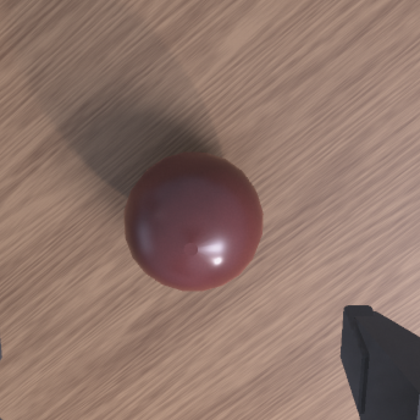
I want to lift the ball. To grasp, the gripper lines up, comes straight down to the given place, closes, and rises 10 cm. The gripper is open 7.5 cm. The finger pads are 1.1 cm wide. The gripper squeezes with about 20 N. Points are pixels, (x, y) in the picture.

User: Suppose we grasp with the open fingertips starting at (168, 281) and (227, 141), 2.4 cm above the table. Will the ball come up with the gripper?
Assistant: Yes.
